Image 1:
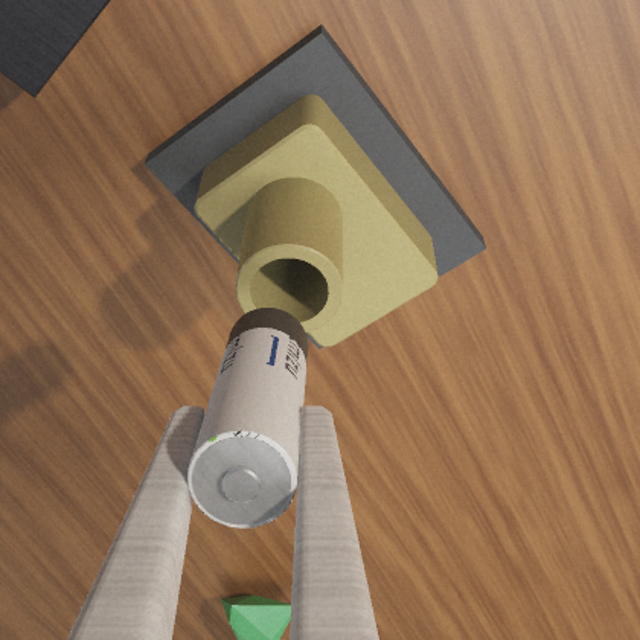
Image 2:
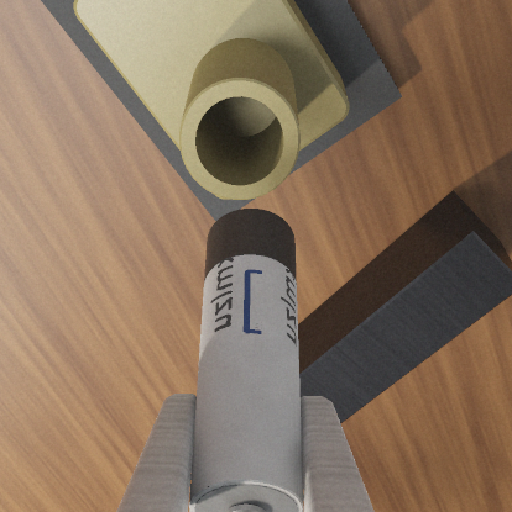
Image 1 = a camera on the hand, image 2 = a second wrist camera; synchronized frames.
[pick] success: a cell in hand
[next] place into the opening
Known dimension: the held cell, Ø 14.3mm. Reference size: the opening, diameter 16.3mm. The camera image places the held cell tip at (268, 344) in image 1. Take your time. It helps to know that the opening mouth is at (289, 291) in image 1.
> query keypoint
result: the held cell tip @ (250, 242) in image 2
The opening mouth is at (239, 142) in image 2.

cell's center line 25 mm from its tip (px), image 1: (257, 402)
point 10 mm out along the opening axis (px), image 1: (287, 319)
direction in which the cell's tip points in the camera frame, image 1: [0.00, -0.32, 0.95]
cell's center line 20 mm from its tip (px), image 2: (249, 333)
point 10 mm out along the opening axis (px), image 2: (238, 162)
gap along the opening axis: 27.4 mm
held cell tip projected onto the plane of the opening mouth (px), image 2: (252, 178)
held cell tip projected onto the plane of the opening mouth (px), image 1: (276, 263)
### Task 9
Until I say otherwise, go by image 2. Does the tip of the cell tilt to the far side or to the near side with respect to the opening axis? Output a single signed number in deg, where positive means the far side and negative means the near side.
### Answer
-16
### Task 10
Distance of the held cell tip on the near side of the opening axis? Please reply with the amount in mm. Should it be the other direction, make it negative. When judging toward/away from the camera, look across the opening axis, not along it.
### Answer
-6.7
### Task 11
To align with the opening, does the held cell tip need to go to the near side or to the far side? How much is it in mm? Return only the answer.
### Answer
6.7 mm to the near side
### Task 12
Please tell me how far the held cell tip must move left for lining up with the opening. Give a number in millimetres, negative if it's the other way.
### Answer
2.6
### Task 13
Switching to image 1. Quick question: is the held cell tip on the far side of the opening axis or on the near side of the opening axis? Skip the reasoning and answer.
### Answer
near side
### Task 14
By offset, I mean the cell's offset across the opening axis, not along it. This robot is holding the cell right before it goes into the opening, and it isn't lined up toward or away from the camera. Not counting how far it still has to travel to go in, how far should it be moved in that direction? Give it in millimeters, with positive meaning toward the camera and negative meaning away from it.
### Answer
-6.5 mm
